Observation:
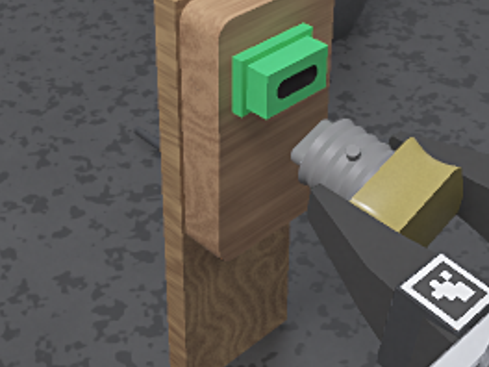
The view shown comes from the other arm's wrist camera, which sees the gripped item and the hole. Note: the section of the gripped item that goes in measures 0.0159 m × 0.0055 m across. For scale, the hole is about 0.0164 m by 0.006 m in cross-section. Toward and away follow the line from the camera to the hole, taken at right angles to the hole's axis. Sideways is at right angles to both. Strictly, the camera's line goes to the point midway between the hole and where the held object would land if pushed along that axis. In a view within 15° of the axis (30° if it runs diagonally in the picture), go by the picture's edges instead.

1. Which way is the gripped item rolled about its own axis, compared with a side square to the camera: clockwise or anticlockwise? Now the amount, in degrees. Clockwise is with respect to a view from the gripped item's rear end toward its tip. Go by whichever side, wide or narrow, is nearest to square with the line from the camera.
Clockwise, 22°
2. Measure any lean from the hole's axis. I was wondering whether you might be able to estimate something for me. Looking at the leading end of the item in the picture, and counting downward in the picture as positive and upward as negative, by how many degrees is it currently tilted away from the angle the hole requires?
-5°
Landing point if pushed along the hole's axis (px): [298, 134]
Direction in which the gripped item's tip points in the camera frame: [-0.68, -0.44, 0.58]
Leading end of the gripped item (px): [308, 139]
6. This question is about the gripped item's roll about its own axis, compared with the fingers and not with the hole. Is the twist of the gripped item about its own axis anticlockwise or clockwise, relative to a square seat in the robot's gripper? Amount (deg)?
Anticlockwise, 23°
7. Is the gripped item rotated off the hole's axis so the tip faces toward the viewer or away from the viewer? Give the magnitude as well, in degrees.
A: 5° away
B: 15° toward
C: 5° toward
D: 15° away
C
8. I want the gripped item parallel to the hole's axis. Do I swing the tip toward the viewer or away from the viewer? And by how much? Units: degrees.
Away, 5°
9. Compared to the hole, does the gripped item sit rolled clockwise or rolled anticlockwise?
Anticlockwise
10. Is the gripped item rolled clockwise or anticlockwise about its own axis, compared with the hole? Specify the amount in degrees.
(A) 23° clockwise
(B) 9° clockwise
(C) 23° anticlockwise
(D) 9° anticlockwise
C
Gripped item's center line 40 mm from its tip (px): [424, 220]
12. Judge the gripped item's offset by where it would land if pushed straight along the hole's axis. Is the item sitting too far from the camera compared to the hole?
Yes
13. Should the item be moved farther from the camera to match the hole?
No
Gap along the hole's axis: 3.7 mm
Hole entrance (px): [297, 81]
